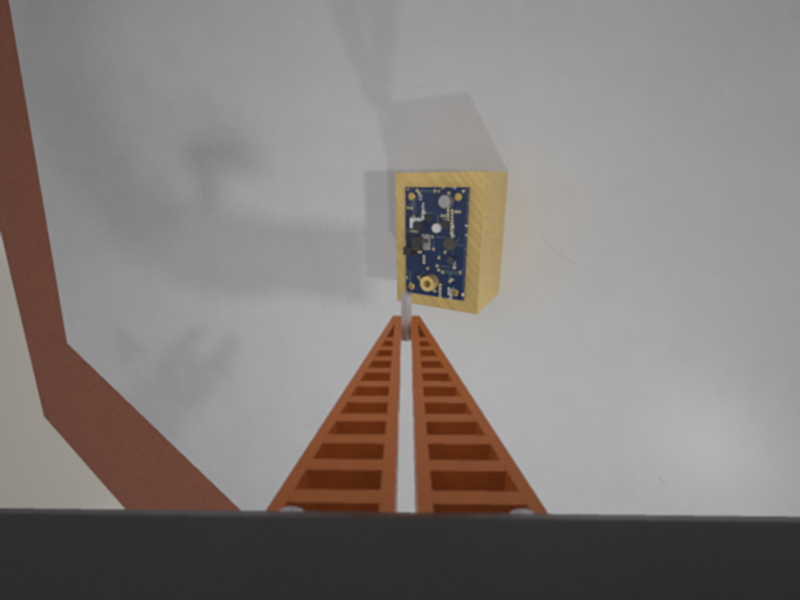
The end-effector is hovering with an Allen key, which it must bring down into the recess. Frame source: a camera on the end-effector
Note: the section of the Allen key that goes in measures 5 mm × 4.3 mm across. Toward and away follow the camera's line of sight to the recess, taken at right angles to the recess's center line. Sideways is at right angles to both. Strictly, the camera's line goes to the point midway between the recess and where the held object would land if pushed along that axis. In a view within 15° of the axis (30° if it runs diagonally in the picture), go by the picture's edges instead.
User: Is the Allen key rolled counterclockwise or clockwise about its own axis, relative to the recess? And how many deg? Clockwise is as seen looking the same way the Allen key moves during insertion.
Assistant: Hard to tell from this view: probably between 13 degrees clockwise and 21 degrees counterclockwise. I'd look again from closer, or from another side.
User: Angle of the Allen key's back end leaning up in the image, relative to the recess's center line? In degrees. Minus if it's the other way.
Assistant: -17
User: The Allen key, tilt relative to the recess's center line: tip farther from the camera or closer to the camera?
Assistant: Farther
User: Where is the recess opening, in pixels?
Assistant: [427, 284]
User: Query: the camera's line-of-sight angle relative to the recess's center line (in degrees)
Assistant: 30
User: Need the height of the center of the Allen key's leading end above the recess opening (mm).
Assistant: 24.7
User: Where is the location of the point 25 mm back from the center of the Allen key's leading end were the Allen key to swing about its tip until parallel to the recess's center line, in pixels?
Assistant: [383, 307]
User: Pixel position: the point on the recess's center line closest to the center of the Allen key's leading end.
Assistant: [408, 294]
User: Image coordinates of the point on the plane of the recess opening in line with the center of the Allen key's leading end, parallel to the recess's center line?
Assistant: [425, 284]
